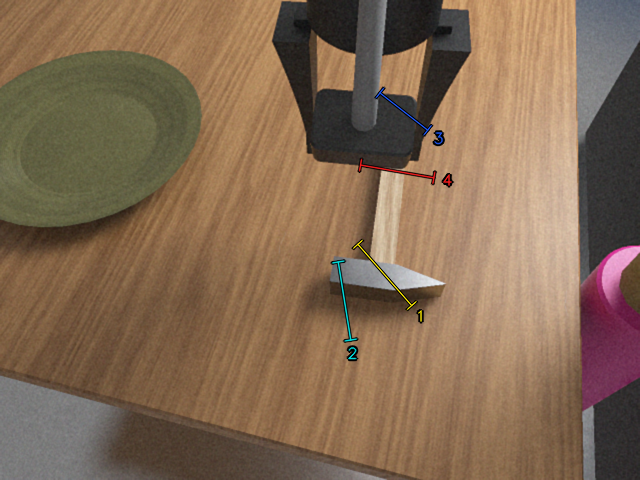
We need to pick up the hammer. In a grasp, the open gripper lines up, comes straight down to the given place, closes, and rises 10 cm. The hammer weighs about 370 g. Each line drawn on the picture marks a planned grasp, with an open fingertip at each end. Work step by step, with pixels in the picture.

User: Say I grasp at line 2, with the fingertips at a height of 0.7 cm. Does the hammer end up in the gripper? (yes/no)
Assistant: Open fingertips: (338, 262) and (350, 340)
Way in: clear.
The fingers overlap it by 1.7 cm from their tips.
Width at the pads: 2.3 cm
Once gripped, the pads press on it head-on.
Weight: about 370 g
Center of mass: (378, 267), 3.3 cm horizontally from the middle of where it's gripped
The pads can hold that.
Answer: yes
